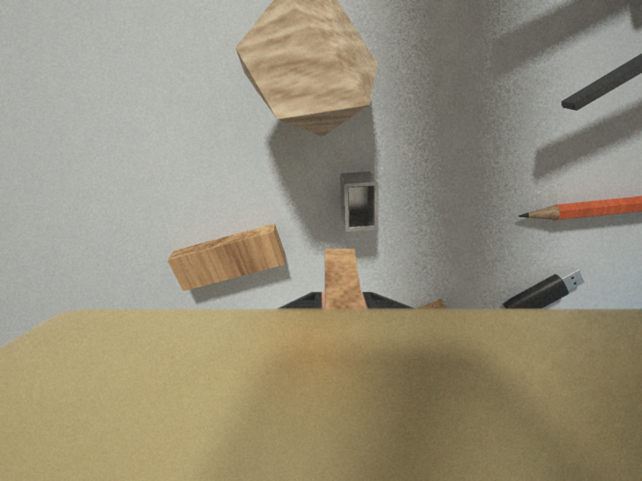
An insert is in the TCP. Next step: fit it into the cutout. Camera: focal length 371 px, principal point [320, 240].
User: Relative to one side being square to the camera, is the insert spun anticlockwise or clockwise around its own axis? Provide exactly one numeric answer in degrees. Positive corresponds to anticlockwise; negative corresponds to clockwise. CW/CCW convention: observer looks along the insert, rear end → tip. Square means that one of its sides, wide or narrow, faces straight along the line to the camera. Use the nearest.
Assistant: -5
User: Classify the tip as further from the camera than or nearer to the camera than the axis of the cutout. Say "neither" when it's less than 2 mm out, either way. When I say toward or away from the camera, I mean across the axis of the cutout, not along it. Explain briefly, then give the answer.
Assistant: Tip at [339, 270], cutout at [361, 207]
Gap along the axis ≈ 43.4 mm
Pushed straight in, it lands at [330, 230]
Its miss has a component of 12.3 px further from the camera
Scale that way ≈ 1.72 px/mm
Offset = 12.3 / 1.72 = 7.2 mm
Final answer: further
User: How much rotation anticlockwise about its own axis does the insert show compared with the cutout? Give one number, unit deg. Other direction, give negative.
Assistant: -3
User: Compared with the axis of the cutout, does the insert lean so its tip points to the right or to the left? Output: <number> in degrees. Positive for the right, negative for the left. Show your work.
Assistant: Tip at [339, 270]
20 mm back along its center line: [341, 299]
If it were straight, that would be at [344, 296]
The difference has a component of 4.0 px to the left
At about 2.57 px/mm, that's 4.0 / 2.57 = 1.6 mm
Its rear end leans asin(1.6 / 20) = 5° that way, so its tip points to the right
Final answer: 5
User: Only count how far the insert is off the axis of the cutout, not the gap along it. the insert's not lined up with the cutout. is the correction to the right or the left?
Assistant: to the right
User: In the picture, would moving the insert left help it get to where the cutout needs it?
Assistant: No
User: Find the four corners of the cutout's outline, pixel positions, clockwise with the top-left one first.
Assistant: [348, 188], [374, 186], [373, 225], [349, 227]
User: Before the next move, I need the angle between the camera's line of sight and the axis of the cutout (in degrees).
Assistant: 22 degrees
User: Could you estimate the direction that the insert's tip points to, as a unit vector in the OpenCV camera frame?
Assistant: [0.00, -0.50, 0.87]
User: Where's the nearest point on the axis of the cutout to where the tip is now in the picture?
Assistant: [377, 243]
